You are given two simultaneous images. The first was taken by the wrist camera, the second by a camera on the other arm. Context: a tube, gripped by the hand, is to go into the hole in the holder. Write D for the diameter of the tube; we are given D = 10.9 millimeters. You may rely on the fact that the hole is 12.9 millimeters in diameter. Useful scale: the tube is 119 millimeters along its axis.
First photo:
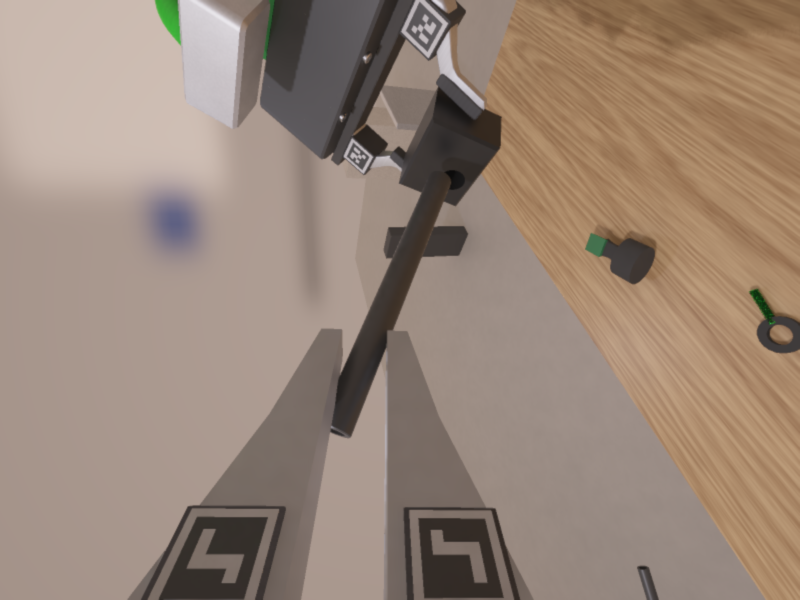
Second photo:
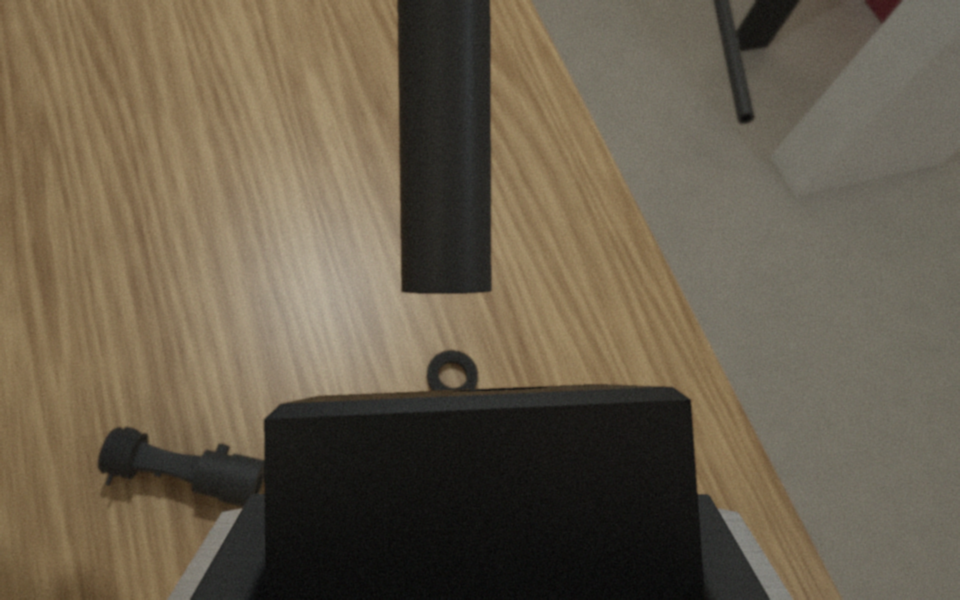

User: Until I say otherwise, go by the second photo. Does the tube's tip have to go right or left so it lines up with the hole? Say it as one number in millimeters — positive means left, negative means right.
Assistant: -6.1
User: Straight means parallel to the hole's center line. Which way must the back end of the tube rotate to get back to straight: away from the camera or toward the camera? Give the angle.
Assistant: Away from the camera, 10°
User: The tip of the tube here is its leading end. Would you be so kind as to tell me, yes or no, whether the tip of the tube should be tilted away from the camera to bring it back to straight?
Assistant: No
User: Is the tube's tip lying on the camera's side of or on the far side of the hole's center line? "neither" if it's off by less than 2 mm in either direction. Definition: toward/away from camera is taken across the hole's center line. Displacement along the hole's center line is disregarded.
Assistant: camera's side
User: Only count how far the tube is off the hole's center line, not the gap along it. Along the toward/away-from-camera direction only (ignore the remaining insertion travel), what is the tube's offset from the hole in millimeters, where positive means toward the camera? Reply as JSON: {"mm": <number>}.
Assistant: {"mm": 9.8}
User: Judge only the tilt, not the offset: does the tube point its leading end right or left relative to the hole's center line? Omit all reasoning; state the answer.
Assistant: left
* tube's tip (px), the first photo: (439, 180)
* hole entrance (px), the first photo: (452, 180)
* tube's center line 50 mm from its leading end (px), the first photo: (405, 261)
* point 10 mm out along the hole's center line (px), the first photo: (450, 194)
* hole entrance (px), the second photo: (499, 389)
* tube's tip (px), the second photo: (446, 291)
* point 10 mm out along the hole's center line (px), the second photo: (495, 313)
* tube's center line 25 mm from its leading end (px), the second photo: (444, 78)
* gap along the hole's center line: 12.1 mm
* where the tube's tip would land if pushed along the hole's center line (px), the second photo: (450, 393)
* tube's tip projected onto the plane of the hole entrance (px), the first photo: (442, 163)
